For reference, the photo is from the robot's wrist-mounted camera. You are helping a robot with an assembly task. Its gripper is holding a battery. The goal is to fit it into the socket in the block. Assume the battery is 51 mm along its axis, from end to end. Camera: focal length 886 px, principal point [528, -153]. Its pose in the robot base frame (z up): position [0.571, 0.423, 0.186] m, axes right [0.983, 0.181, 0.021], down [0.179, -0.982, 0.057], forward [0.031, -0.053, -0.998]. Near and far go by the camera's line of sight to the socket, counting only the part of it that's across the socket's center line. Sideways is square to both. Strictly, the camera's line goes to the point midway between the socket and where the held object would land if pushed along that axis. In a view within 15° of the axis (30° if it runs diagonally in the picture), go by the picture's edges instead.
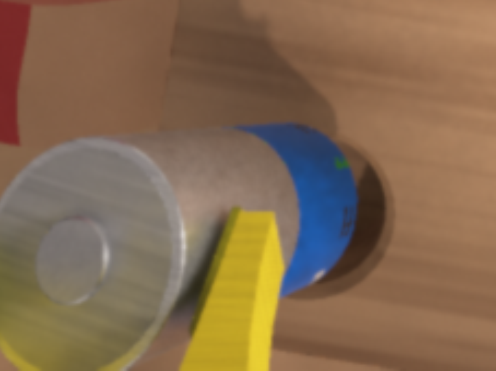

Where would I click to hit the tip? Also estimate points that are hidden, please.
[283, 204]

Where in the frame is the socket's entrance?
[305, 213]

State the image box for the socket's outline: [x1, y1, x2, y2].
[226, 137, 384, 289]

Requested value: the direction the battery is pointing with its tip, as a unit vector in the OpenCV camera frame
[0.20, 0.26, 0.94]

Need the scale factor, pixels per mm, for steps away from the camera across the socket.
5.4

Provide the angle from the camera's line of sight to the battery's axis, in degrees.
26.7

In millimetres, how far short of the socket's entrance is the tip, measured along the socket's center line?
15 mm

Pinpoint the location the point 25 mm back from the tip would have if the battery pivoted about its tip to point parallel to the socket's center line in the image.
[237, 288]

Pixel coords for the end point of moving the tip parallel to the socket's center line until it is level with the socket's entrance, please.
[304, 167]

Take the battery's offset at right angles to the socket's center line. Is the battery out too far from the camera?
No

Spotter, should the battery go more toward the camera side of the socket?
No

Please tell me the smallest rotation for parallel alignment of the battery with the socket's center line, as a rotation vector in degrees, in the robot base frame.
[16, 16, 0]

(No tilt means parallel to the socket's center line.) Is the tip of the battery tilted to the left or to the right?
The tip is tilted to the right.

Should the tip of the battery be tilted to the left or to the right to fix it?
The tip should be tilted to the left.

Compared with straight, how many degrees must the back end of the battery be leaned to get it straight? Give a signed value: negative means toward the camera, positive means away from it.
+10.9°

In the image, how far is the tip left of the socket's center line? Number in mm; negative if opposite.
4

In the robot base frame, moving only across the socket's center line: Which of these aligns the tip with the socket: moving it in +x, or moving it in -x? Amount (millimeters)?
2 mm +x

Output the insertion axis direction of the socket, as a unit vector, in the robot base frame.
[0.00, 0.00, -1.00]
